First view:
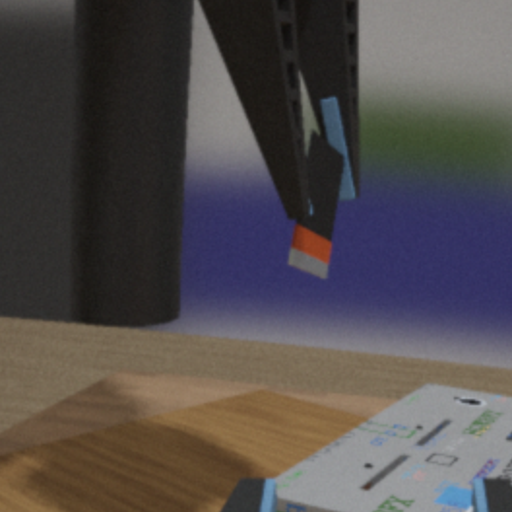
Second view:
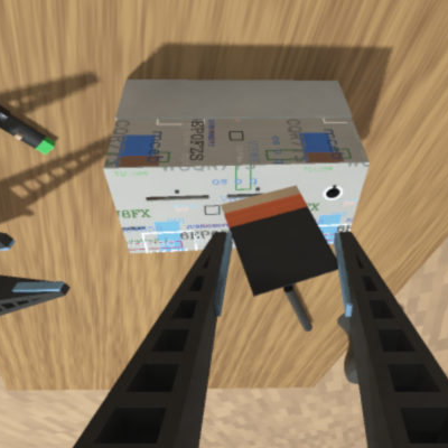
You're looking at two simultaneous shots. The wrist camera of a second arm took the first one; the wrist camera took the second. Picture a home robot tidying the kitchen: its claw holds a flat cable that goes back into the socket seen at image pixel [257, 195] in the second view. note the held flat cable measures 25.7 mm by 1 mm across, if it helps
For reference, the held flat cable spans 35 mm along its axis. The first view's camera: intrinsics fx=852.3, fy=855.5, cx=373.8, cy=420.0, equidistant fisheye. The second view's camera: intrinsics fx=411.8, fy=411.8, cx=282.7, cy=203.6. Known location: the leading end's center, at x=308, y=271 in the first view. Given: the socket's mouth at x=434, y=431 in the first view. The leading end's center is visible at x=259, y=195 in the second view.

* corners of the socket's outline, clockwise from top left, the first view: x=413, y=444, x=445, y=418, x=453, y=419, x=422, y=445
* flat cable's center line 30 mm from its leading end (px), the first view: x=326, y=160
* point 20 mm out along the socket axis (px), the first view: x=442, y=355
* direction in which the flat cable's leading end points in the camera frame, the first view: [-0.16, 0.99, 0.06]
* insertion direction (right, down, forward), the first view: [-0.08, 0.96, 0.28]
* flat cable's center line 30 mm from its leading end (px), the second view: x=292, y=268
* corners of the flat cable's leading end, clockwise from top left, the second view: x=221, y=204, x=295, y=185, x=295, y=187, x=221, y=206
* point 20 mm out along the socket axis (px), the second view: x=261, y=229
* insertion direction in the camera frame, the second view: [-0.12, -0.72, 0.68]
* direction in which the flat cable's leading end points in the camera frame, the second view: [-0.35, -0.69, 0.64]
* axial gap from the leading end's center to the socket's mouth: 3.73 cm
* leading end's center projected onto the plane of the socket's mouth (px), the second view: x=251, y=127
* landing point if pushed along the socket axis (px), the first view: x=299, y=409
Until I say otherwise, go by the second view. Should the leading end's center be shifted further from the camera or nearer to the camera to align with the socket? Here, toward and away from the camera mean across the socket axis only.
further
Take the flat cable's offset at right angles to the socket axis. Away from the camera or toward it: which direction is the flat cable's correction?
Away from the camera.
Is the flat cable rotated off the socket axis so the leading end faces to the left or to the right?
left
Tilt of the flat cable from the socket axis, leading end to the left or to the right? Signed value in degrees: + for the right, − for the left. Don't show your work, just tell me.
-13.4
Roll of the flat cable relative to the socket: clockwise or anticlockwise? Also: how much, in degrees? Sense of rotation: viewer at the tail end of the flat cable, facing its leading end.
anticlockwise, 4.1 deg
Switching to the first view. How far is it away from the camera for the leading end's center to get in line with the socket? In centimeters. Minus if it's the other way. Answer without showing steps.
-1.03
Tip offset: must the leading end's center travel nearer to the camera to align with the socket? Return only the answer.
yes
